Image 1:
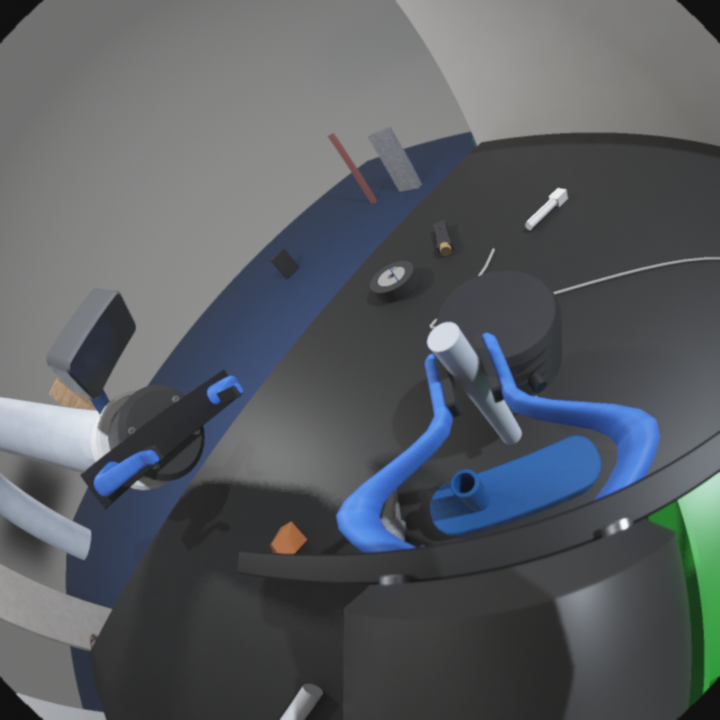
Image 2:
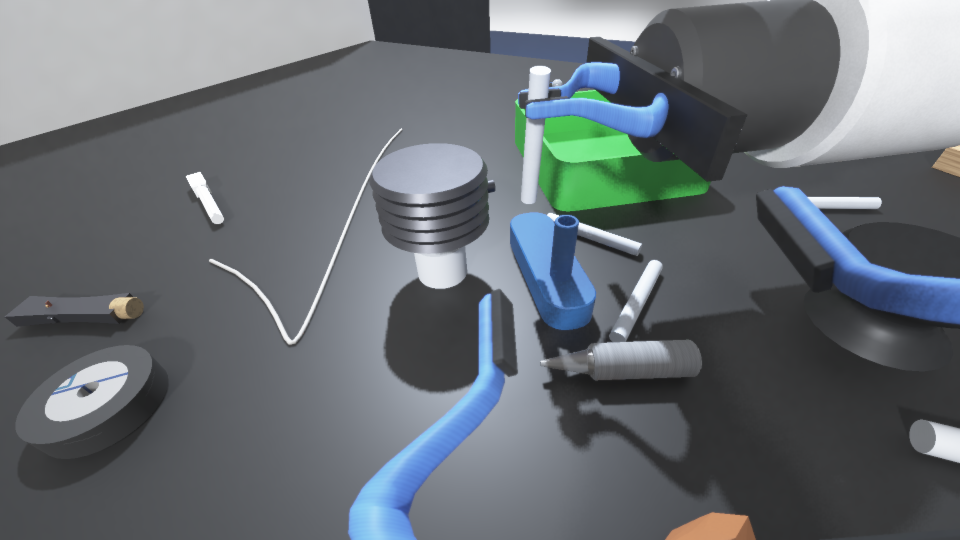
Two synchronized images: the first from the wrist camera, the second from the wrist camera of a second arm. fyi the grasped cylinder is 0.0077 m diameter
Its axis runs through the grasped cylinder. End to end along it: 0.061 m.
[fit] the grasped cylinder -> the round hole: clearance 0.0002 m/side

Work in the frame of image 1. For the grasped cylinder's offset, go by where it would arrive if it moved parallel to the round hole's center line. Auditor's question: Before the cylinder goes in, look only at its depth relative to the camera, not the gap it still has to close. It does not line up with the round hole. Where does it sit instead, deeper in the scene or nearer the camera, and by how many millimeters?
Deeper in the scene, 8.6 mm
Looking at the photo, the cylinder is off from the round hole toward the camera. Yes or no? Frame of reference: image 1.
No
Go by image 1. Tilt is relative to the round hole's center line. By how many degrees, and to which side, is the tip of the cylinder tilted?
8° to the right
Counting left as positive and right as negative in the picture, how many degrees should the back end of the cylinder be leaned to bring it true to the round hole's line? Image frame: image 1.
-8°
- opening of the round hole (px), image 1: (464, 483)
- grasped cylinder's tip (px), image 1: (511, 434)
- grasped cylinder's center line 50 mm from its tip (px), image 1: (462, 363)
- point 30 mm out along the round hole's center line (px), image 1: (441, 456)
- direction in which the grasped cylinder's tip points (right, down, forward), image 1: [0.62, 0.53, 0.58]
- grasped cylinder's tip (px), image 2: (528, 199)
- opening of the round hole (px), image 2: (566, 220)
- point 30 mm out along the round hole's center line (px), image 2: (574, 159)
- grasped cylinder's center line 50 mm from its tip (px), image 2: (537, 99)
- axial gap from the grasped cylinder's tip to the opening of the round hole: 0.7 mm
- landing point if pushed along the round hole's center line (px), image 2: (528, 200)
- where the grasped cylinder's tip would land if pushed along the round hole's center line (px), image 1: (511, 435)
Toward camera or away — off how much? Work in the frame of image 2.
16.3 mm away from the camera.
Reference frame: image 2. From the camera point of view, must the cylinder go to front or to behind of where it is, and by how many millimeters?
To front, 16.3 mm
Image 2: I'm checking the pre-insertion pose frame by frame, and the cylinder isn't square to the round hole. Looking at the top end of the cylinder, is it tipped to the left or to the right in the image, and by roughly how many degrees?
To the right, about 3°
